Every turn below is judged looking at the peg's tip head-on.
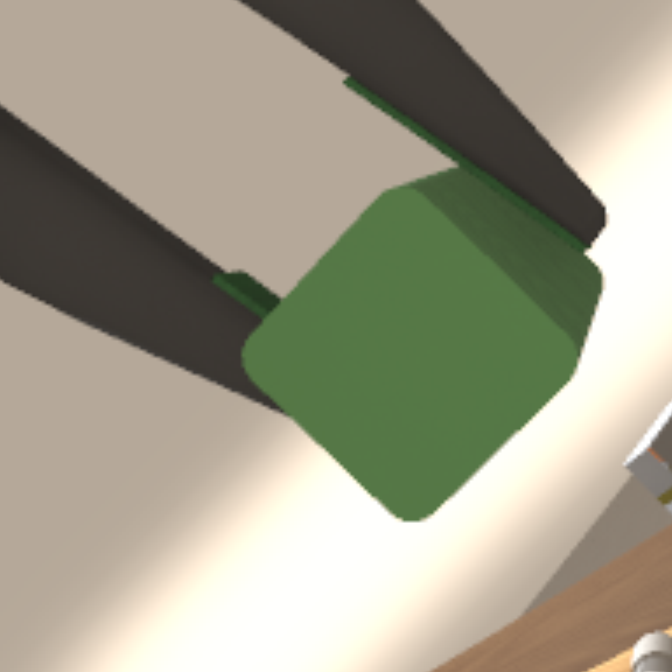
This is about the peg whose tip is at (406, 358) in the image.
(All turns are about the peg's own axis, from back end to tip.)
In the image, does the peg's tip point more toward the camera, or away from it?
Toward
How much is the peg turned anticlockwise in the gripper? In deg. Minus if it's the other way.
-9
